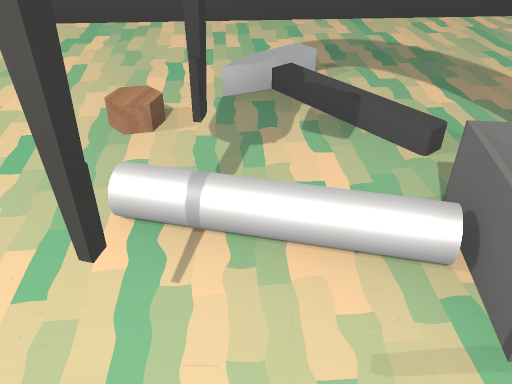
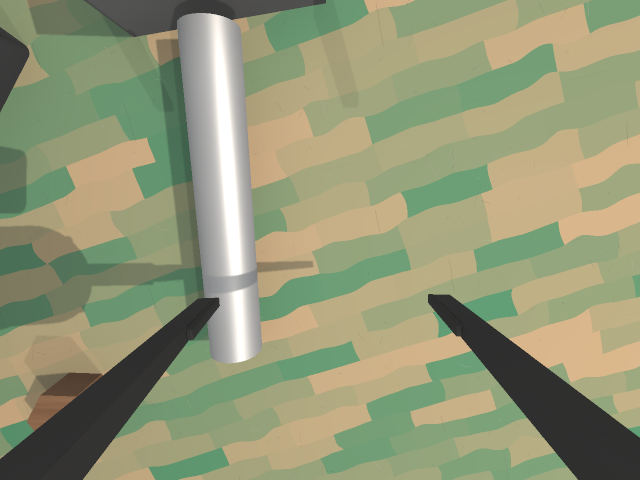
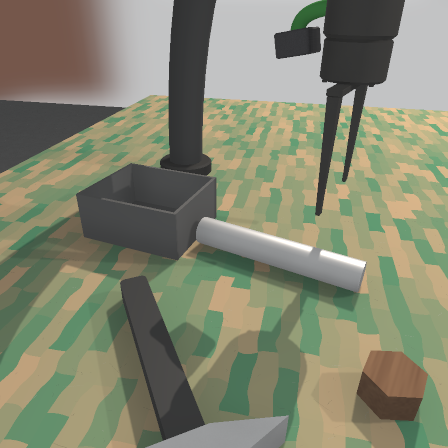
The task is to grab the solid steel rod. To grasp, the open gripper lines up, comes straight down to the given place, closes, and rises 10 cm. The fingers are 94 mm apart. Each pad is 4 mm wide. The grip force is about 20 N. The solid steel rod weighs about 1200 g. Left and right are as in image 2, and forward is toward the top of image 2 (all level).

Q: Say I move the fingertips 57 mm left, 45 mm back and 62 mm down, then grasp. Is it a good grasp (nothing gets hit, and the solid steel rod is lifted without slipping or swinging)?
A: No.
